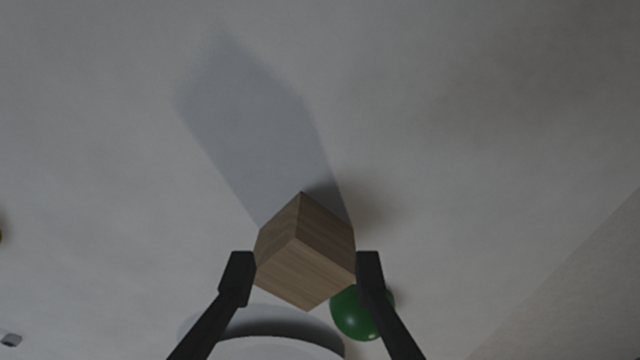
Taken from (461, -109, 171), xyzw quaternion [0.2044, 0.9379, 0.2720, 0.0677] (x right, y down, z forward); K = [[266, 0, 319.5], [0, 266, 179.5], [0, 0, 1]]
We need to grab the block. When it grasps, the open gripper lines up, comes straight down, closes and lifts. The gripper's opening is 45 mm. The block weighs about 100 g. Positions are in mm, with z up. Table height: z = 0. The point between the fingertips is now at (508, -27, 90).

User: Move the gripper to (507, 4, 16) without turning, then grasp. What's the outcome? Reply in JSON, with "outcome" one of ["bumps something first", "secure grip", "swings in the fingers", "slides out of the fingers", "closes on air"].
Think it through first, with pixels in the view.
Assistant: Open fingertips: (301, 206) and (362, 206)
Their height above the table: 16 mm
Way in: a finger hits the block at (283, 248).
Answer: {"outcome": "bumps something first"}
